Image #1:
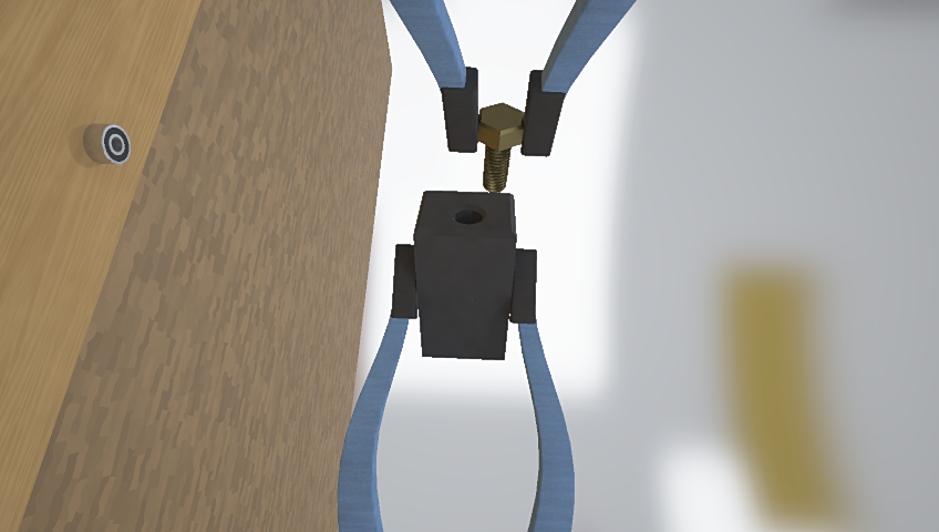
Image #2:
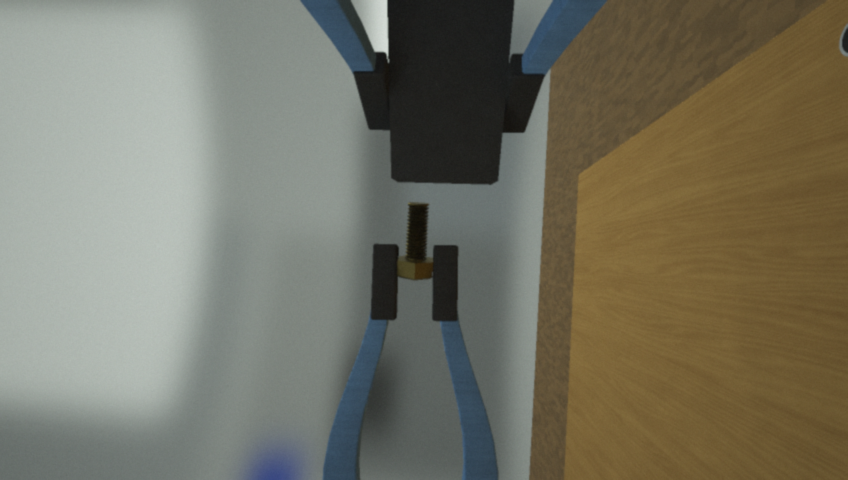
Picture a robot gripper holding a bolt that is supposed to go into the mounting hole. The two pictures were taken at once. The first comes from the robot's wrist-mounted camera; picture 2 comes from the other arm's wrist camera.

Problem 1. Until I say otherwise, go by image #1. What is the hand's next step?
Tilt the bolt's tail end 16 degrees farther from the camera, pivoting on its tip. Shift the bolt 8.1 mm left and 1.2 mm closer to the camera. Then push it straight in.
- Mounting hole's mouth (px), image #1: [468, 213]
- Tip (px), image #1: [494, 184]
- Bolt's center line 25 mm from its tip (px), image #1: [501, 120]
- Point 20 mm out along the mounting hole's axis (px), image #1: [469, 158]
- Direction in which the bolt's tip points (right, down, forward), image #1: [-0.03, 0.57, 0.82]
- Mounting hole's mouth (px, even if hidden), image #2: [442, 175]
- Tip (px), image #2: [418, 203]
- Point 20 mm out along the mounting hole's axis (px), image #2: [440, 229]
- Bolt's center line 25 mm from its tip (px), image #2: [415, 272]
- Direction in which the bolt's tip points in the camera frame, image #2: [0.05, -0.98, -0.17]
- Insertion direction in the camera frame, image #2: [0.01, -0.90, -0.43]
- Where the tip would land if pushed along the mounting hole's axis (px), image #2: [418, 173]
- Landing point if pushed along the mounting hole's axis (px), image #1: [492, 212]
